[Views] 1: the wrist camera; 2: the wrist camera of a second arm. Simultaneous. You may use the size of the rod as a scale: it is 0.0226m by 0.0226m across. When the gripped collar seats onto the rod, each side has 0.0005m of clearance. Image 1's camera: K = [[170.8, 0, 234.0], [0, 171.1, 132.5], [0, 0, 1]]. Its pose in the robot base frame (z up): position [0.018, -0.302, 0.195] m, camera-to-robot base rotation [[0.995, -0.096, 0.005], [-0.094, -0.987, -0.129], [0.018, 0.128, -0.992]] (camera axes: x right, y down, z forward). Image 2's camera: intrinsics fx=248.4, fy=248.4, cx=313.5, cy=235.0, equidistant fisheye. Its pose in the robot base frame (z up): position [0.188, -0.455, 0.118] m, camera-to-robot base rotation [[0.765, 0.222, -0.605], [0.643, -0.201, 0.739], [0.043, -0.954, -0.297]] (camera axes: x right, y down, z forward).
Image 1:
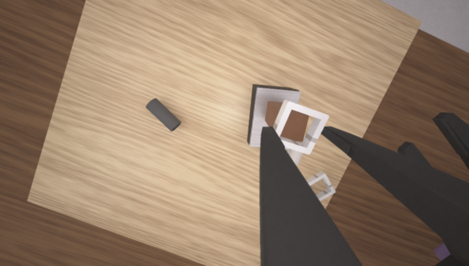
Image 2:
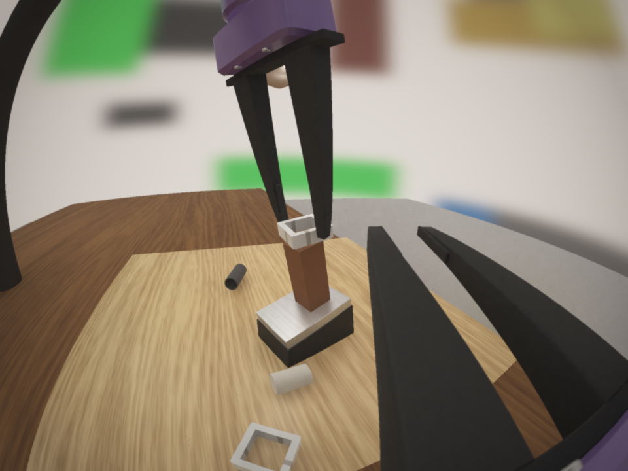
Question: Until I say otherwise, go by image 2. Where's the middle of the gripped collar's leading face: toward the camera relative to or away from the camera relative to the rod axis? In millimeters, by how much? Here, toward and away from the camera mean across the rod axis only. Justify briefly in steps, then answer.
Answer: Image 2: leading end at [305, 236], rod at [302, 241]
Image 1: leading end at [294, 125], rod at [292, 127]
Let g be the gap along the axis, d the offset away from image 2's camera, and s the offset to the right in image 2
s ≈ 2.6 mm
In image 2 it looks 4.1 mm out along the axis: 0.9 g + 0.44 d = 4.1
In image 1 it looks 0.0 mm out along the axis: 0.44 g - 0.9 d - 0.07 s = 0.0
Solving: g = 3.8 mm, d = 1.6 mm
=> away, 1.6 mm

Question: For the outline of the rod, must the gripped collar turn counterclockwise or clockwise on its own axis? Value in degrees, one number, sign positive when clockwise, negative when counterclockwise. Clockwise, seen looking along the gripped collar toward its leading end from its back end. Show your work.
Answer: Across its leading end, its midline runs from [285, 241] to [323, 230]
Matched to the rod, that would run from [287, 243] to [321, 229]
So it's rolled about 13° clockwise
=> -13

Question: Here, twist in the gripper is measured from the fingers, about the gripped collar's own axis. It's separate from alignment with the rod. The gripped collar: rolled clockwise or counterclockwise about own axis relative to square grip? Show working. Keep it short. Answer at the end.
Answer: Across its leading end, its midline runs from [285, 241] to [323, 230]
Square in the fingers, that would run from [289, 243] to [319, 229]
So it's rolled about 19° clockwise
=> clockwise

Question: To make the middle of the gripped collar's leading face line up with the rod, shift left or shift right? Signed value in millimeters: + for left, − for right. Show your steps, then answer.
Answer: Leading end at [305, 236], rod at [302, 241]
Gap along the axis ≈ 3.8 mm
Pushed straight on, it lands at [305, 240]
Its miss has a component of 3.4 px right
Scale that way ≈ 1.29 px/mm
Offset = 3.4 / 1.29 = 2.6 mm
=> +2.6

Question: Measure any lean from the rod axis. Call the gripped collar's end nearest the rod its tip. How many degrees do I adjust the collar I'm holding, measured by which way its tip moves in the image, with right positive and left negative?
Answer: 2°
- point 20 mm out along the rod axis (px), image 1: [301, 136]
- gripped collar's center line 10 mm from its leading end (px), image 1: [299, 129]
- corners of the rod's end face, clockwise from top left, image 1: [281, 113], [309, 115], [302, 141], [276, 139]
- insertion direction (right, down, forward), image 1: [0.00, -0.34, 0.94]
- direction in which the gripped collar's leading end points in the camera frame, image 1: [-0.01, -0.30, 0.95]
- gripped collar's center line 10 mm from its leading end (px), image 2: [303, 224]
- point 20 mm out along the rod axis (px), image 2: [298, 218]
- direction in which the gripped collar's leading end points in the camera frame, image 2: [0.09, 0.91, 0.41]
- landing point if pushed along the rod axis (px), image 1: [293, 124]
